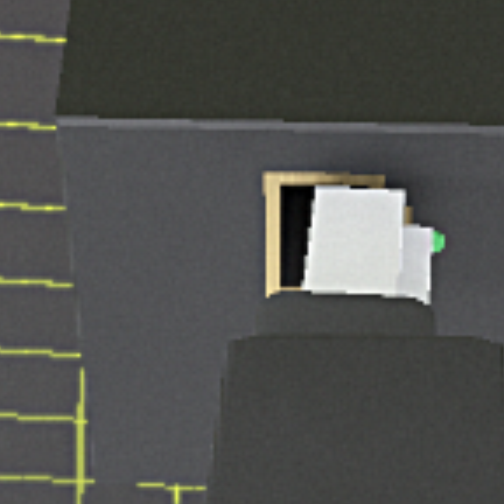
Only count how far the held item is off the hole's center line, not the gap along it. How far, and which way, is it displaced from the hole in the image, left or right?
2.8 mm right
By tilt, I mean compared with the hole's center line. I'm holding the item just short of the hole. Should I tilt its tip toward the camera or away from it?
Toward the camera.
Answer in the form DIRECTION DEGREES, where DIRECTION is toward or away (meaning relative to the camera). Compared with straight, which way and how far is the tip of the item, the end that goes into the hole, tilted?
away 8
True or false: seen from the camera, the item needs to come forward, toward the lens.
False
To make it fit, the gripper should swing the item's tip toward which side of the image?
Left
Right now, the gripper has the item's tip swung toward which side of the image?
Right
